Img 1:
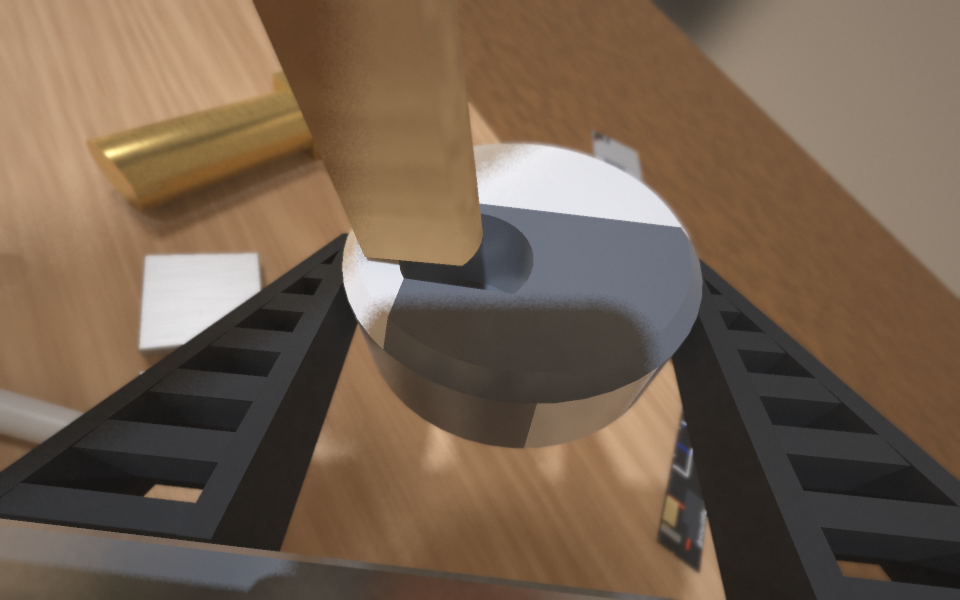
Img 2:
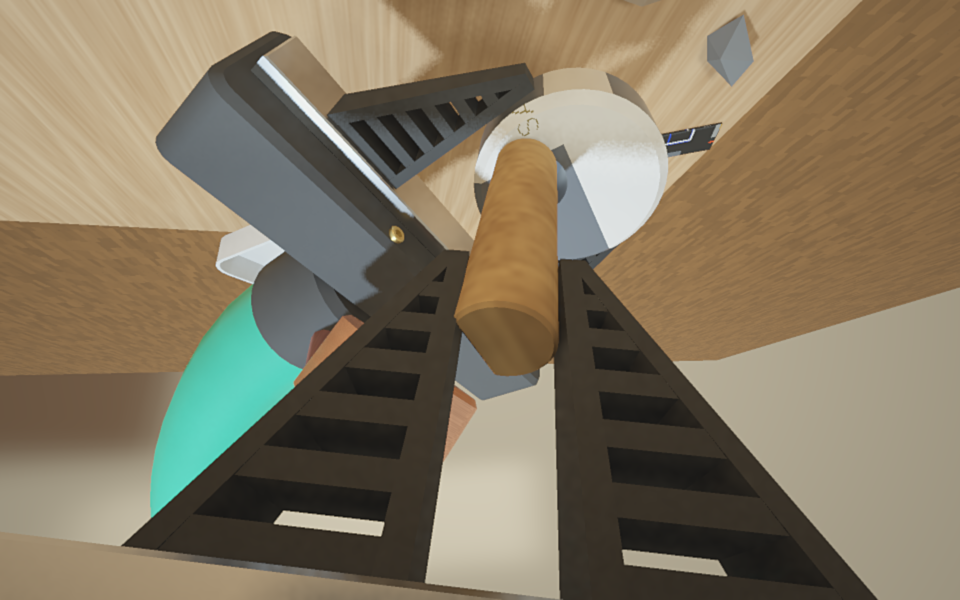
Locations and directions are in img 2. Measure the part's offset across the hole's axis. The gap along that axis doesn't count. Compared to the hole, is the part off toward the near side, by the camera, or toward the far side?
Toward the near side, 5.5 mm.
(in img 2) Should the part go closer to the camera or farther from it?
Farther
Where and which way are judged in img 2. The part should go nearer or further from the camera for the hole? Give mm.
Further, 5.5 mm.
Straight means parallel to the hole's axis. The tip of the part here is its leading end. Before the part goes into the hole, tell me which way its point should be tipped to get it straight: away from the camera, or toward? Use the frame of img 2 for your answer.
Toward
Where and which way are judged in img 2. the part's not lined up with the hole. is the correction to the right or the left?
to the right
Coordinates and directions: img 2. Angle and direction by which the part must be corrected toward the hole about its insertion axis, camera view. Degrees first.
2° counterclockwise
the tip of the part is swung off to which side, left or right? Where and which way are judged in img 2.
right
